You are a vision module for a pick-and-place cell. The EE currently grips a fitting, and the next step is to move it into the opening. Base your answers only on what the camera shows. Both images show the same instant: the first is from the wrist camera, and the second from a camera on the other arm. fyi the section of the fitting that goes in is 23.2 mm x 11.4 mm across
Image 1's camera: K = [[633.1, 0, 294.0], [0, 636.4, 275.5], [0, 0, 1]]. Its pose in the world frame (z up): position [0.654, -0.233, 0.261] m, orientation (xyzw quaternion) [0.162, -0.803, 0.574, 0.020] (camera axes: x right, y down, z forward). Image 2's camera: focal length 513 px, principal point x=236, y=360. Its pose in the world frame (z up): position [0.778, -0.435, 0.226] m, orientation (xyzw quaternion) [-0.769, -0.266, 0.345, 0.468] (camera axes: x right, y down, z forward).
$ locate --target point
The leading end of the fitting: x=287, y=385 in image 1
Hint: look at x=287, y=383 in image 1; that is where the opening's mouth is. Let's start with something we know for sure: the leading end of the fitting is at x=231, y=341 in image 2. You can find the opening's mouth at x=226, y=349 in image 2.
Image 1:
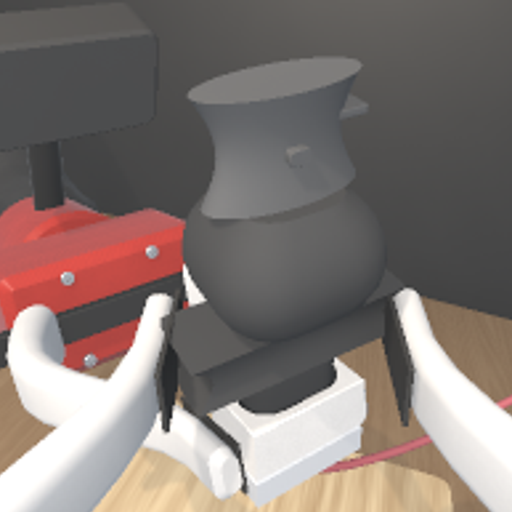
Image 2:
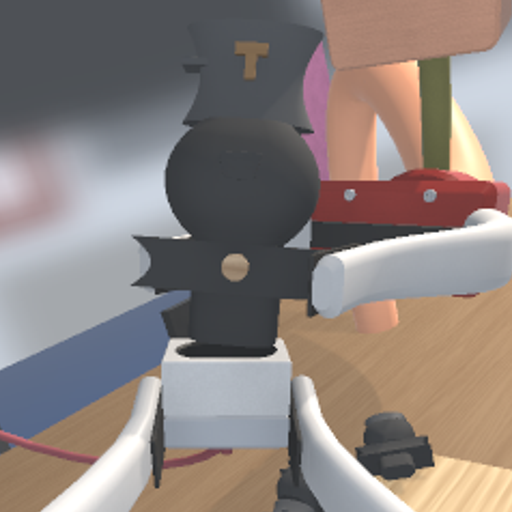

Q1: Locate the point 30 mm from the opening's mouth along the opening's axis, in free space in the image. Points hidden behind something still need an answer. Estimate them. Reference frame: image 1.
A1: x=285, y=273
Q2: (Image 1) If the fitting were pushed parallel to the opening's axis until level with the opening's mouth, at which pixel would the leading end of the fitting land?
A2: x=287, y=390
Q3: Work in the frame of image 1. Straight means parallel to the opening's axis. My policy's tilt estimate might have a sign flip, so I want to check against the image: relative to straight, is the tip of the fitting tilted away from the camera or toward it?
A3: The tip is tilted away from the camera.
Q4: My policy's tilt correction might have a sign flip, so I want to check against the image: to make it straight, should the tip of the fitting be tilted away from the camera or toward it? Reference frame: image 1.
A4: The tip should be tilted toward the camera.
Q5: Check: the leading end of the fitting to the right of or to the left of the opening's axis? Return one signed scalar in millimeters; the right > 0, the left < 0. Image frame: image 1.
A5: 0
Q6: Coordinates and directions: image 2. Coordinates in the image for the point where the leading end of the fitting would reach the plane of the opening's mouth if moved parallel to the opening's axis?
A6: x=231, y=347
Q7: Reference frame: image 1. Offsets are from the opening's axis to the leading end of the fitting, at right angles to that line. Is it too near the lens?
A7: Yes
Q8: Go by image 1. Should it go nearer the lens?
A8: No
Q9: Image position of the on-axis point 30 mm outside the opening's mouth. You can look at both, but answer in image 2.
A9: x=225, y=230
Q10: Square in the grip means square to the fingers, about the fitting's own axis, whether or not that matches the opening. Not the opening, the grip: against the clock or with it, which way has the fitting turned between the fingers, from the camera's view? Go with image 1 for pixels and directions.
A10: against
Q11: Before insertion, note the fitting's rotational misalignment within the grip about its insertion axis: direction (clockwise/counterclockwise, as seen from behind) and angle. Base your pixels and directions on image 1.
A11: Counterclockwise, 29°
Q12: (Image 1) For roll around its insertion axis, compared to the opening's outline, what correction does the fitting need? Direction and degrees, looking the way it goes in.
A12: Counterclockwise 5°
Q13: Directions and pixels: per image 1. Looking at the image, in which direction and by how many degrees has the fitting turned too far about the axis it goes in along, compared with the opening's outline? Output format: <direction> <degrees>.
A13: clockwise 5
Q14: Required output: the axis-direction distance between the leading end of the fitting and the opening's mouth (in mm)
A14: 2
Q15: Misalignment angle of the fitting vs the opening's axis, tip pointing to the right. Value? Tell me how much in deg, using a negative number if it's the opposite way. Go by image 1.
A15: 0
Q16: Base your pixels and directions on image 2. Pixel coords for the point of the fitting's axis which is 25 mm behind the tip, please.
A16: x=239, y=243
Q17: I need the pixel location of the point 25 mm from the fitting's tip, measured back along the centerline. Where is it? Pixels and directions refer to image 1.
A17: x=284, y=302
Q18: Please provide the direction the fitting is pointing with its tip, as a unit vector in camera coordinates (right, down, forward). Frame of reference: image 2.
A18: [-0.07, 0.97, 0.23]
